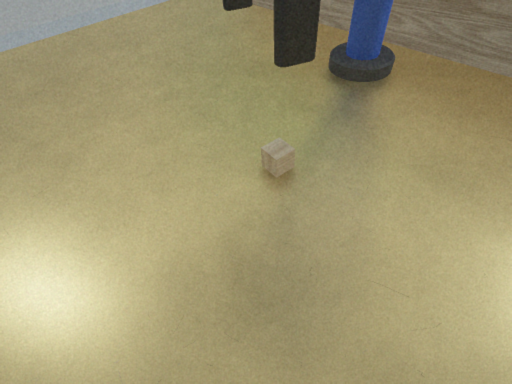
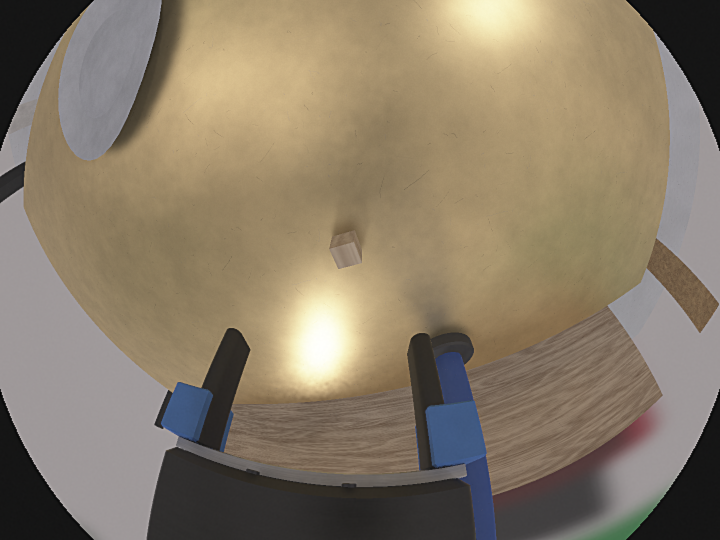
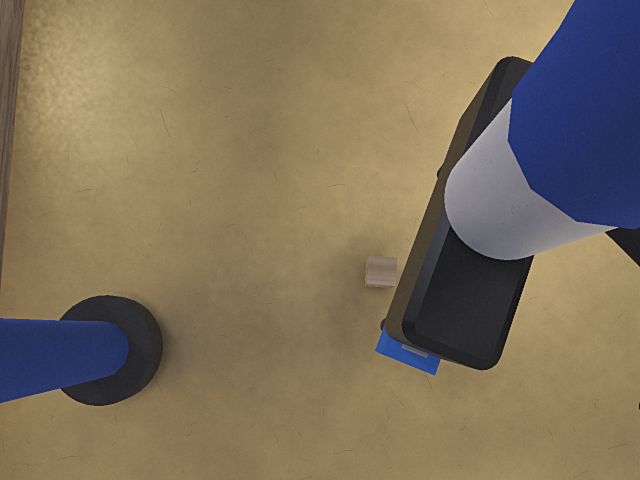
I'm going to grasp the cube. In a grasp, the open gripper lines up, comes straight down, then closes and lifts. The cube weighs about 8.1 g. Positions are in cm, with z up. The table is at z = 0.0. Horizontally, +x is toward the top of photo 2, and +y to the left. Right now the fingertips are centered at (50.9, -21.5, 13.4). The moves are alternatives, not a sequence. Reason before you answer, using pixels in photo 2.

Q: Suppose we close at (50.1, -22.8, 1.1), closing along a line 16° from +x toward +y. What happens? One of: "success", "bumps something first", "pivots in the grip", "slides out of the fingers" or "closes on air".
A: Open fingertips: (339, 200) and (367, 280)
Their height above the table: 1.1 cm
Way in: clear.
The fingers overlap it by 1.3 cm from their tips.
Width at the pads: 2.3 cm
Once gripped, the pads press on it head-on.
Weight: about 8.1 g
Center of mass: (346, 249), 0.7 cm horizontally from the middle of where it's gripped
The pads can hold that.
Answer: success

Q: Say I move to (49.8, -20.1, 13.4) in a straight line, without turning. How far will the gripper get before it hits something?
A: Path of the gripper's tip: (323, 346) to (300, 355)
Height above the table: 13.4 cm to 13.4 cm
Nothing is in the way.
Answer: All the way

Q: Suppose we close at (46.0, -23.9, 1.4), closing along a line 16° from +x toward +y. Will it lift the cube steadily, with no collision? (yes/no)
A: Open fingertips: (352, 243) and (375, 309)
Their height above the table: 1.4 cm
Way in: a finger hits the cube at (353, 241).
Answer: no
